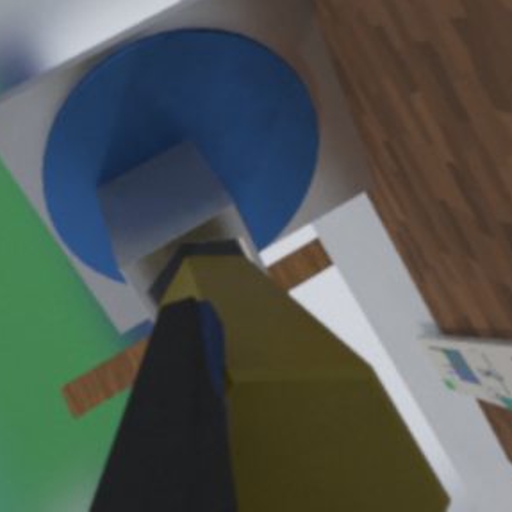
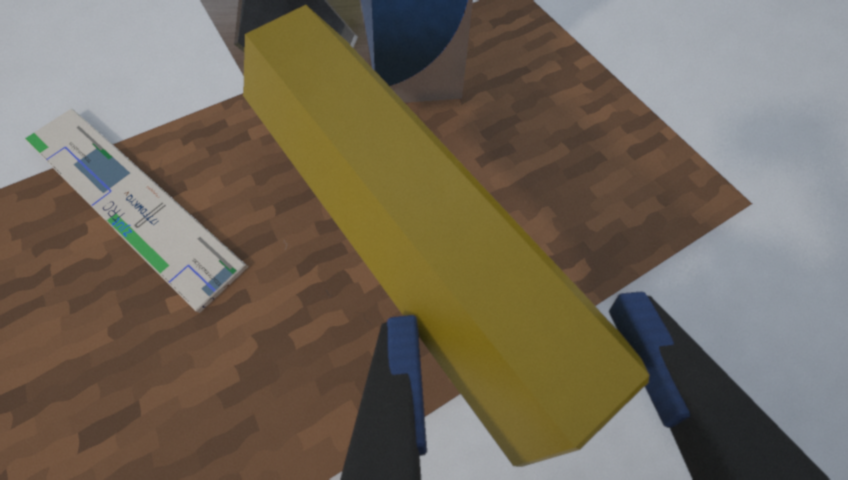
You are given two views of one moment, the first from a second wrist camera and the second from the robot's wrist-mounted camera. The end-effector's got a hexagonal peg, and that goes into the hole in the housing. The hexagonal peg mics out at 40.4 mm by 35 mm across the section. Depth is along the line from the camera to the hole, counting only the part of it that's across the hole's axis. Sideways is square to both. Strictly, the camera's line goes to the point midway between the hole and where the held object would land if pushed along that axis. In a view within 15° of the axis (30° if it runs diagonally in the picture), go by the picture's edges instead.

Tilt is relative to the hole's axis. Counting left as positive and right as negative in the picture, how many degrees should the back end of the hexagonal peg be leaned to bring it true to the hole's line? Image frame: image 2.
30°
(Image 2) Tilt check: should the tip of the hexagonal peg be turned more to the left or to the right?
right
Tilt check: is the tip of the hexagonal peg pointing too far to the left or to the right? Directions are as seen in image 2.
left
